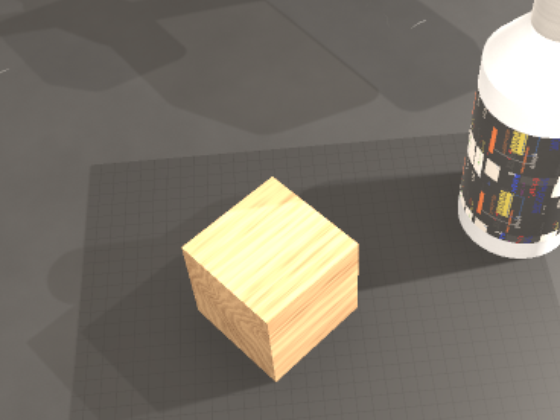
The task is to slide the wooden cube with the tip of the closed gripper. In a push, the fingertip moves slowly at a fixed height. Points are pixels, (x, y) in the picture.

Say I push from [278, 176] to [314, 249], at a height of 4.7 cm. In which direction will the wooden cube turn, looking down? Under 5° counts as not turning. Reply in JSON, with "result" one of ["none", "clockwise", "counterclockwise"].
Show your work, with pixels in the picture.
In the picture, it goes mostly down.
The center of mass is at [274, 278]. Projected to the push's height, it's at [272, 261].
The push's line passes right of the center of mass.
Pushing down, right of the center of mass, turns it clockwise.
Answer: {"result": "clockwise"}
